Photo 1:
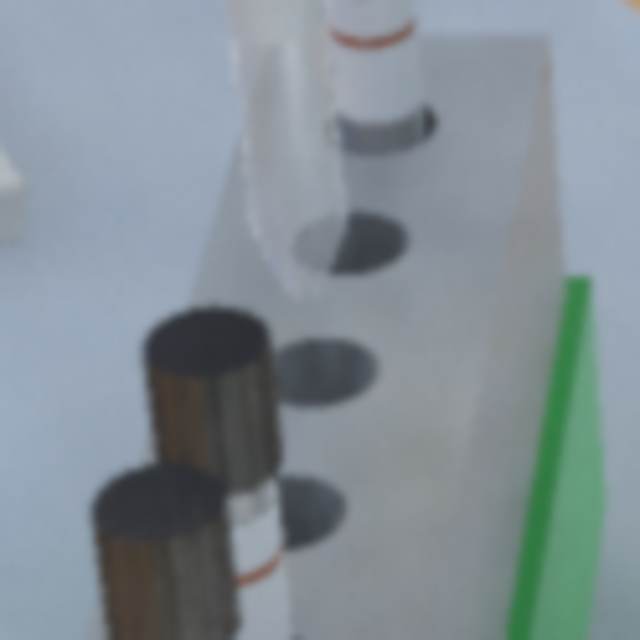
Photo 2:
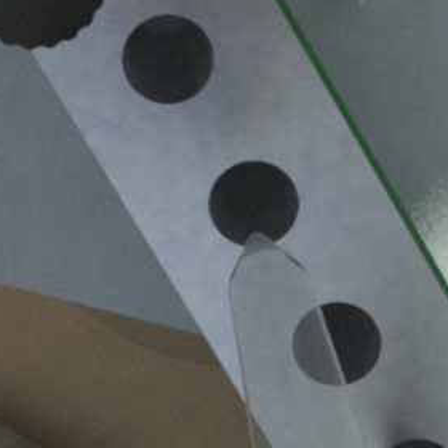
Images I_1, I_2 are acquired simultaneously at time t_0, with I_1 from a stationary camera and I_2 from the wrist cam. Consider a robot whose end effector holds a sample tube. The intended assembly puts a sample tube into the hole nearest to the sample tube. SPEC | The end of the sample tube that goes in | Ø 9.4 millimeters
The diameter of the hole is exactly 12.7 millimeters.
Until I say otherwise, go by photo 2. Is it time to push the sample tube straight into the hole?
Yes. It's lined up and straight, so guide it straight in.
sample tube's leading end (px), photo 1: [306, 297]
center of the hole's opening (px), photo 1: [318, 372]
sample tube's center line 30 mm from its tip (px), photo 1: [279, 37]
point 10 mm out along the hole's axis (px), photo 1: [310, 290]
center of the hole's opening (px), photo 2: [253, 204]
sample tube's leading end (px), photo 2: [257, 240]
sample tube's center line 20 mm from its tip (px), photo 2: [291, 379]
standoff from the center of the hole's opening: 8 mm
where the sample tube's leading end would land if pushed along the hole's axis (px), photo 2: [246, 200]
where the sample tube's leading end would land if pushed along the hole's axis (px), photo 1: [313, 367]
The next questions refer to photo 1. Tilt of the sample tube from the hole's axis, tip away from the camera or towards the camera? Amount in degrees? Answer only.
towards, 1.1°
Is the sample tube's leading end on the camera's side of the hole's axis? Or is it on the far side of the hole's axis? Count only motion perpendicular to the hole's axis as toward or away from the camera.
far side
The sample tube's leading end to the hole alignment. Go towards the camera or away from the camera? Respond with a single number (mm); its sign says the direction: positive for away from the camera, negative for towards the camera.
-1
